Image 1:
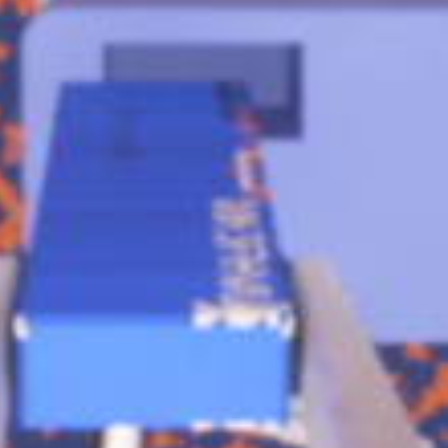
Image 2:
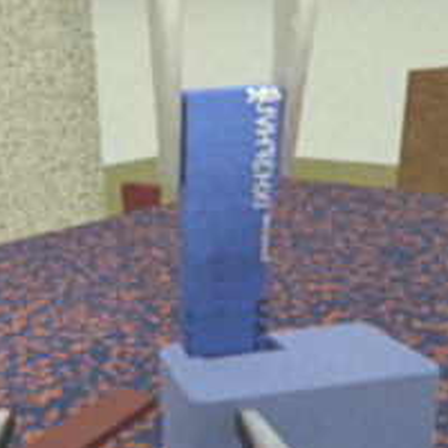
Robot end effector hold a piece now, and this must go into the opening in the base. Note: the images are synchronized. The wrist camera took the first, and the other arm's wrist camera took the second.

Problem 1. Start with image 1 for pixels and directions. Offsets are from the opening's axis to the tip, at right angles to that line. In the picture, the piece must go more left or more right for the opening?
More right

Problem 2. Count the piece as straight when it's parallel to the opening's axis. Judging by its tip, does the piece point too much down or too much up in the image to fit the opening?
up

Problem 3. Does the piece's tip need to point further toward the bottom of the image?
Yes

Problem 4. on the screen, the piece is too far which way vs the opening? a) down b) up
a

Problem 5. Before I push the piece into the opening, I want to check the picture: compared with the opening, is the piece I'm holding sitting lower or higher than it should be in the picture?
lower

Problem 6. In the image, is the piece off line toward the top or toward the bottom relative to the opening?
Toward the bottom
